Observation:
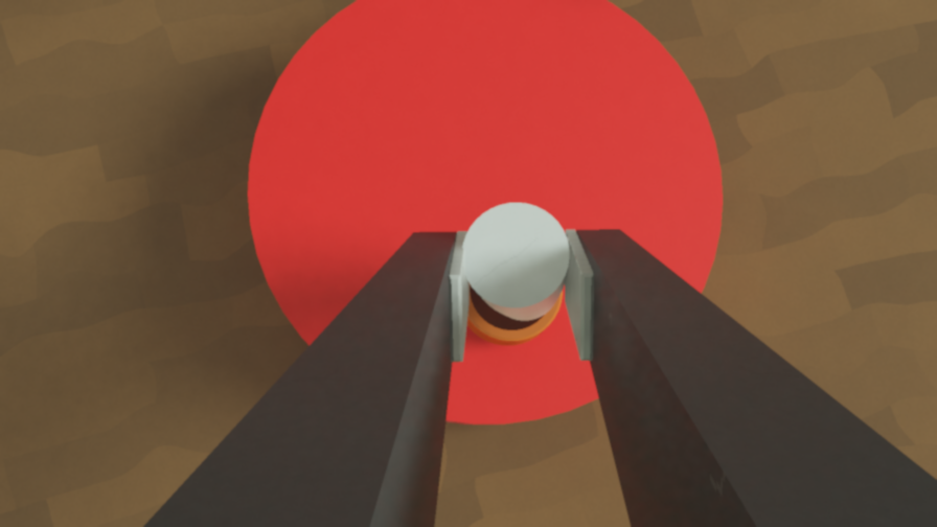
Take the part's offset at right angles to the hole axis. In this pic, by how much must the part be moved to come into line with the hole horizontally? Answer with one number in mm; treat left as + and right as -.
+1.6 mm
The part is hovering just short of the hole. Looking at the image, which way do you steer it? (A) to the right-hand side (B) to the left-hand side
B
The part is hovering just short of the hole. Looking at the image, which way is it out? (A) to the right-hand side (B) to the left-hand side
A
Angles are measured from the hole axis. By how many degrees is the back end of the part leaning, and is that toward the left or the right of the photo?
9°, toward the left.
